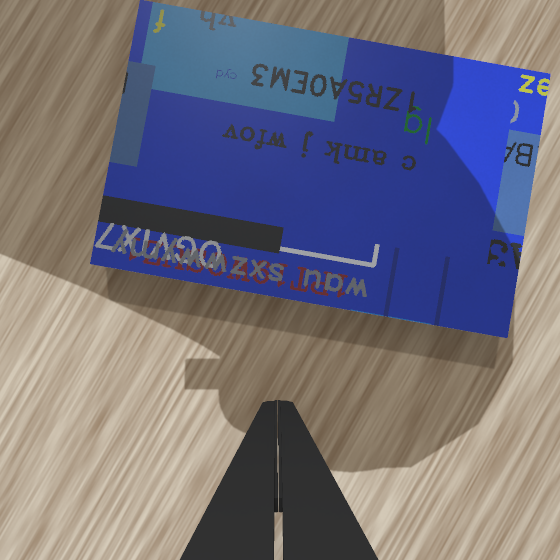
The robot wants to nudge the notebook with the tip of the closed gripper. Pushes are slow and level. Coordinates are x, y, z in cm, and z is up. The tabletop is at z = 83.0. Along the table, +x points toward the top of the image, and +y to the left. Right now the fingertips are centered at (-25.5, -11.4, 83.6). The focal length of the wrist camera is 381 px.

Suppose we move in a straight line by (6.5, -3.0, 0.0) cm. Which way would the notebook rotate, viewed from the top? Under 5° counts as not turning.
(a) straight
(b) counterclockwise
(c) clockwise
b
